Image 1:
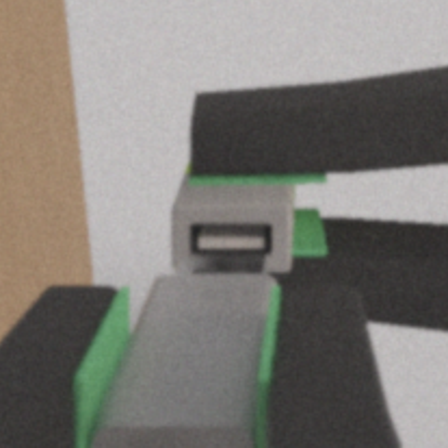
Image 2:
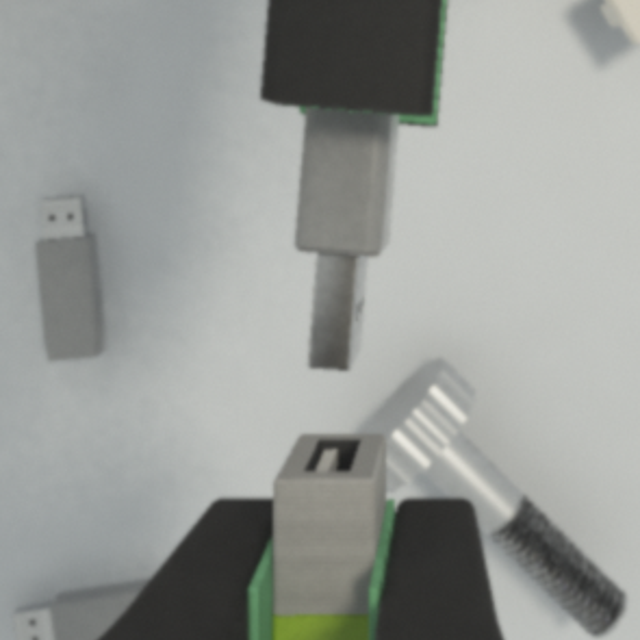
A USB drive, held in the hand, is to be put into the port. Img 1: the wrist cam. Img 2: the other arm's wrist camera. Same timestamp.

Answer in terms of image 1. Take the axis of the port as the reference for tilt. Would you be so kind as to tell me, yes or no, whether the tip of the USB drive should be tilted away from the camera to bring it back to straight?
No
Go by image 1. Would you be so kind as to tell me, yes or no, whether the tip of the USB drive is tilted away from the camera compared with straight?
Yes
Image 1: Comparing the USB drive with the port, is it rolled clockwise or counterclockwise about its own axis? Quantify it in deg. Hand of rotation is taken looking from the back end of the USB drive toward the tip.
0°
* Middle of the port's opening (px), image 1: [230, 239]
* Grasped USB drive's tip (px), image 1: [224, 271]
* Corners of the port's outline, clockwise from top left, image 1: [189, 223], [272, 223], [272, 255], [189, 255]
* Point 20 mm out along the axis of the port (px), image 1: [217, 307]
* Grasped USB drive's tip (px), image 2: [335, 359]
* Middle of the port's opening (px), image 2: [334, 454]
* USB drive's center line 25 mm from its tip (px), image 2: [353, 130]
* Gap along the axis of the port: 10.2 mm
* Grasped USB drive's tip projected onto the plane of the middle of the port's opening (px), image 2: [334, 454]
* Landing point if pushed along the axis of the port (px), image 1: [230, 239]
